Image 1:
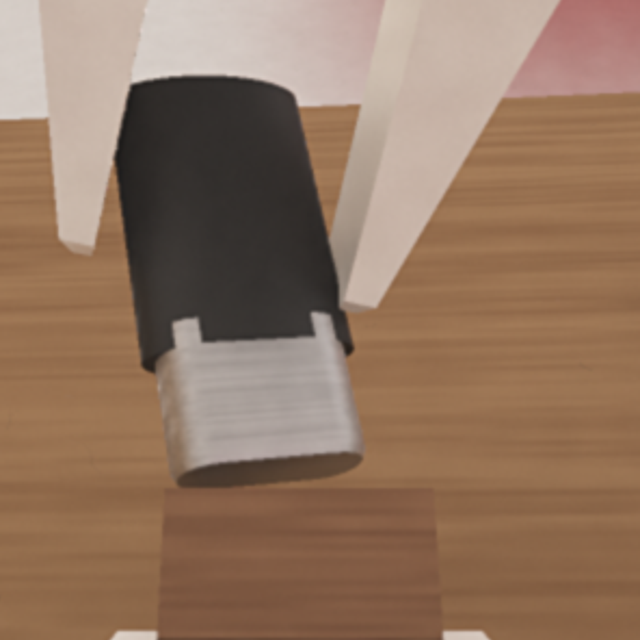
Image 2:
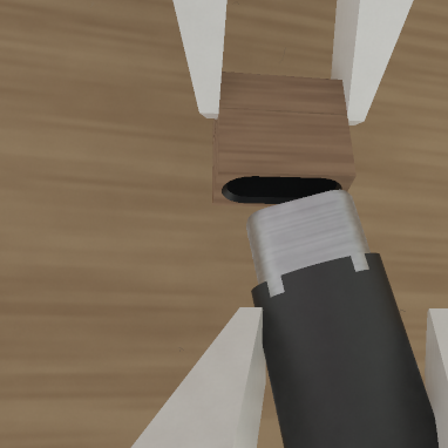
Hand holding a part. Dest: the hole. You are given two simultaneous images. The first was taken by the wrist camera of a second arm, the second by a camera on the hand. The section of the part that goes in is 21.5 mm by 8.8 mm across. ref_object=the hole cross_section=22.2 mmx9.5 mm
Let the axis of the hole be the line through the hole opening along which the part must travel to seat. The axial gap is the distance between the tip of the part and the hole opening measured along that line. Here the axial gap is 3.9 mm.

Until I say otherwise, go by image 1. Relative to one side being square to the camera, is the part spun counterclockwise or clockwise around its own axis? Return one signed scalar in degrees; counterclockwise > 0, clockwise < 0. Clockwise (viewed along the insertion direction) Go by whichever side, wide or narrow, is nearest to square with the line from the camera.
17

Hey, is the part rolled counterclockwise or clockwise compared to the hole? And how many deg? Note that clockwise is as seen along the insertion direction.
counterclockwise, 15°

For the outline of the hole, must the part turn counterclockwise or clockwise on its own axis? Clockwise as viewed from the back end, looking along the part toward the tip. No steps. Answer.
clockwise

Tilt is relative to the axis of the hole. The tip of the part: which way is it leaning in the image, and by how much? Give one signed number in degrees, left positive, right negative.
-10°

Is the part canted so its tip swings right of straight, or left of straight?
Right

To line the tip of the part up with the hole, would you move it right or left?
right

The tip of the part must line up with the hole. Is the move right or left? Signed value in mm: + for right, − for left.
3
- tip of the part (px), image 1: [271, 471]
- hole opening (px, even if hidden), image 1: [298, 508]
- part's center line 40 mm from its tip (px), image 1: [214, 160]
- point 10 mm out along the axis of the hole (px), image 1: [297, 418]
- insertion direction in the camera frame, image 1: [0.00, 0.88, -0.48]
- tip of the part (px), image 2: [298, 207]
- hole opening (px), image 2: [282, 191]
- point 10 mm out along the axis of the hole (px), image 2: [285, 238]
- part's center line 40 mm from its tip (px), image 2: [360, 432]
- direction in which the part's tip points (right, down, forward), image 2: [-0.27, -0.80, 0.53]
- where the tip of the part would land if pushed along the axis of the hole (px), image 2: [297, 190]
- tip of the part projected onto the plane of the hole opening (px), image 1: [271, 507]

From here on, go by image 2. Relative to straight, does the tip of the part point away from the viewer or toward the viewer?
toward

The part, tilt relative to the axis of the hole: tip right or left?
left

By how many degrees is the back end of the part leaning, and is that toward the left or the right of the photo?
10°, toward the right.
